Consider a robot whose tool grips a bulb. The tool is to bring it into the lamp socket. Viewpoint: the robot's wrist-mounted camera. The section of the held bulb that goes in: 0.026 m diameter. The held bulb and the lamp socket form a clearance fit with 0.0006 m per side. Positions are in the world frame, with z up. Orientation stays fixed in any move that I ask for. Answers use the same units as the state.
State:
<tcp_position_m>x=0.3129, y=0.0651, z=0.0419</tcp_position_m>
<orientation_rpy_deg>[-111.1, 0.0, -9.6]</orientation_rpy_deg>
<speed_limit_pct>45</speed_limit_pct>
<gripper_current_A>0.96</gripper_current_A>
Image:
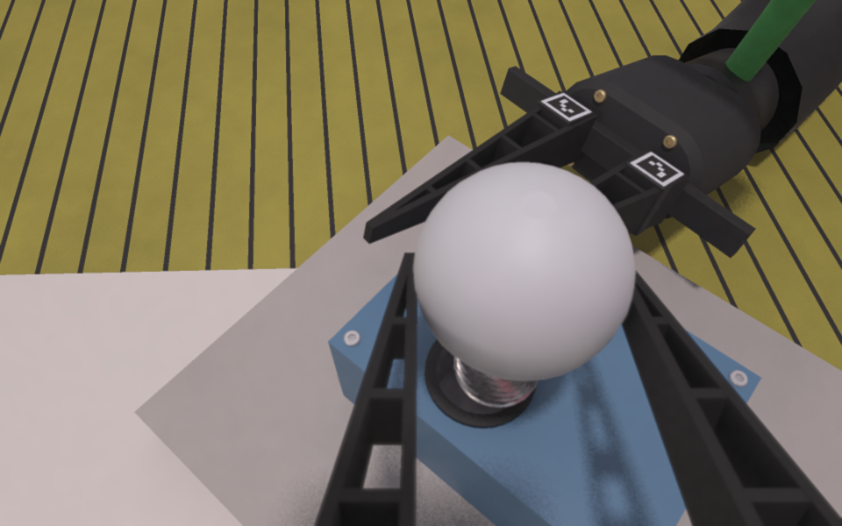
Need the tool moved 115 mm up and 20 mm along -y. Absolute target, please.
x=0.3129, y=0.0451, z=0.1569
